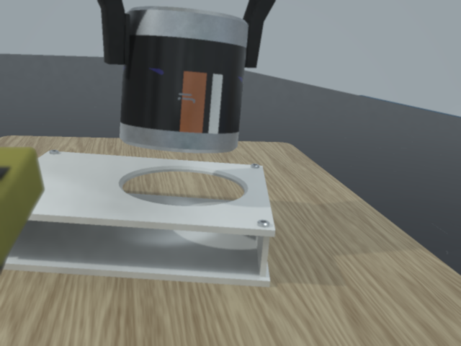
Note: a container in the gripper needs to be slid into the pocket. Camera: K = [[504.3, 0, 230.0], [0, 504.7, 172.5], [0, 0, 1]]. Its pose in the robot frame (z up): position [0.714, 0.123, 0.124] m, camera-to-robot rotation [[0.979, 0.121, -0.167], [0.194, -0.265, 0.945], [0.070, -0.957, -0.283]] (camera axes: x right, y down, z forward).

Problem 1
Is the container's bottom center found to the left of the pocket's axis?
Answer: Yes

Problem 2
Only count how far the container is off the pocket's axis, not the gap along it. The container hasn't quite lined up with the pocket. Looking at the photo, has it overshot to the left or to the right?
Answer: It has overshot to the left.

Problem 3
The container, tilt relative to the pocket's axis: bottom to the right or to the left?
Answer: Left

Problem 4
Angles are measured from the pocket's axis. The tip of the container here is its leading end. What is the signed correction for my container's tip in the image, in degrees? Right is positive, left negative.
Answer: 2°

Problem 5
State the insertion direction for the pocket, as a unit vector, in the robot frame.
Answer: [0.00, 0.00, -1.00]

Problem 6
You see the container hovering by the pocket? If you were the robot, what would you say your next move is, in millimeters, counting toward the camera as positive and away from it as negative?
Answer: -10 mm

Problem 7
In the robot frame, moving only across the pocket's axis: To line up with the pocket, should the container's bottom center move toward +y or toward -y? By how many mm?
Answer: +y, 10 mm

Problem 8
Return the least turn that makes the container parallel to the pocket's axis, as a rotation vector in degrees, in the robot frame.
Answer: [7, 0, 0]

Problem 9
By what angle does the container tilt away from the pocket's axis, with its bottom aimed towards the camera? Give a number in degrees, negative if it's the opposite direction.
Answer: +7

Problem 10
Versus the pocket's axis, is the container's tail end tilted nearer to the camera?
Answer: No
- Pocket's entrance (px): [184, 183]
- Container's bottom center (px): [179, 144]
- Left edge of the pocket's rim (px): [122, 181]
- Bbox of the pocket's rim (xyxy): [122, 166, 244, 204]
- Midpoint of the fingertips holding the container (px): [185, 65]
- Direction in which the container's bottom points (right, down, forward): [-0.09, 0.98, 0.17]
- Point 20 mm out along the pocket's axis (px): [185, 151]
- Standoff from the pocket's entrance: 26 mm
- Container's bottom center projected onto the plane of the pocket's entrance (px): [177, 188]
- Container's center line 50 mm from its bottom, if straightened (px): [182, 53]
